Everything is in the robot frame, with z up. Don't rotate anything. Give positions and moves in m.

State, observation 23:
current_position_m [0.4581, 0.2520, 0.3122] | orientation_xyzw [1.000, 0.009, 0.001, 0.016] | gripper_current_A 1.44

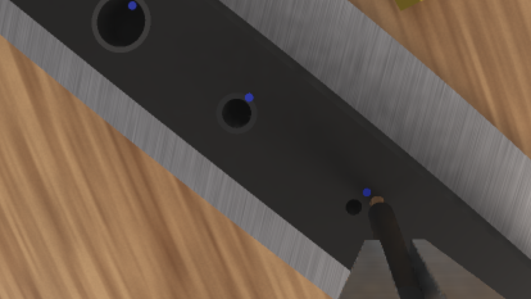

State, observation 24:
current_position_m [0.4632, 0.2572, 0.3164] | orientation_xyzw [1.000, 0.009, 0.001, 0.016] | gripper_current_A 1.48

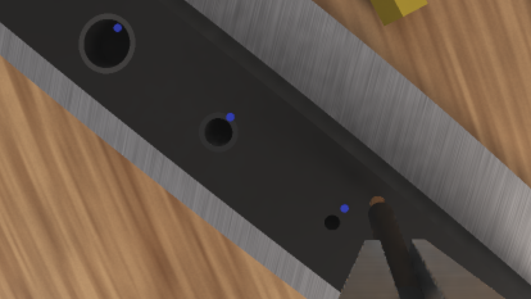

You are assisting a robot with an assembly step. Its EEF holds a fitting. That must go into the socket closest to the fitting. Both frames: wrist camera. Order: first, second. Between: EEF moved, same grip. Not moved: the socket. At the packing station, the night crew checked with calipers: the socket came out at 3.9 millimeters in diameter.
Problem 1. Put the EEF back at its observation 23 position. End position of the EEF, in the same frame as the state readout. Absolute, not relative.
[0.4581, 0.2520, 0.3122]
